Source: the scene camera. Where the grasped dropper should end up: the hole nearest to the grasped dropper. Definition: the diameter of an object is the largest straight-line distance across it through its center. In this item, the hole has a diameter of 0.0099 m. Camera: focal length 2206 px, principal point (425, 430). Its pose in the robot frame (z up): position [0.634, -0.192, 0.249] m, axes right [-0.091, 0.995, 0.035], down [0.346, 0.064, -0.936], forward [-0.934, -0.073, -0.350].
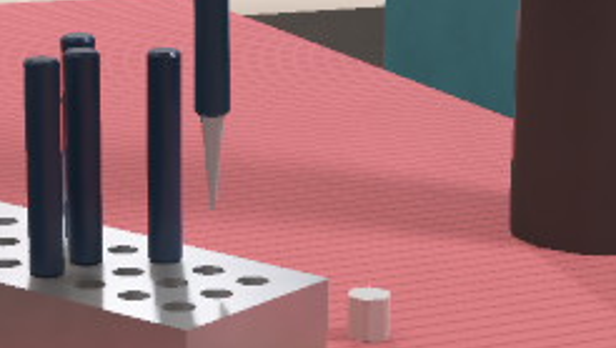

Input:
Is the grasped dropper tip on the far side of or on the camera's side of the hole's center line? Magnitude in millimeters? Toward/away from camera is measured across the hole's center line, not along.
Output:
Can't tell exactly from this view: probably between 9.0 mm to the camera's side and 2.0 mm to the far side. A closer look or another angle would help.

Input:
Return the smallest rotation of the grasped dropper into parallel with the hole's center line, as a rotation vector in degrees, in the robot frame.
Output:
[-1, 2, 0]

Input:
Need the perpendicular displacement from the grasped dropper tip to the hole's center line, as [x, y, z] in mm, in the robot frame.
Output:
[-2.1, -1.7, 0.0]

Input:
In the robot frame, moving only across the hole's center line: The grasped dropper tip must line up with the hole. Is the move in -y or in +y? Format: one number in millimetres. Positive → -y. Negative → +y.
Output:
1.7

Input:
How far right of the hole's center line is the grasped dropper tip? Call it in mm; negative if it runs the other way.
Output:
1.3

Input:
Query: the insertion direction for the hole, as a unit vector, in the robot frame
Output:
[0.00, 0.00, -1.00]

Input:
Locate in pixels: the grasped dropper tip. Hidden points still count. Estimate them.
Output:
(212, 210)

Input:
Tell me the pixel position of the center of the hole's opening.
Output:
(208, 270)

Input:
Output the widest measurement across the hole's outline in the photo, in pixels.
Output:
33 px

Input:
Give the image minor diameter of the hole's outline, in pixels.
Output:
9 px

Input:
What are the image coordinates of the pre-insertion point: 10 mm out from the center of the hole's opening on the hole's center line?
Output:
(208, 238)

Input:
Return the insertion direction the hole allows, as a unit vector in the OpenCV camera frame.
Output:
[-0.03, 0.94, 0.35]

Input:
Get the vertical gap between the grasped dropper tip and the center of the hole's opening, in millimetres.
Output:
19.2 mm

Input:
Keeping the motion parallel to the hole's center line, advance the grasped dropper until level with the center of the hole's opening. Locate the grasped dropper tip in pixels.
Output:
(212, 272)
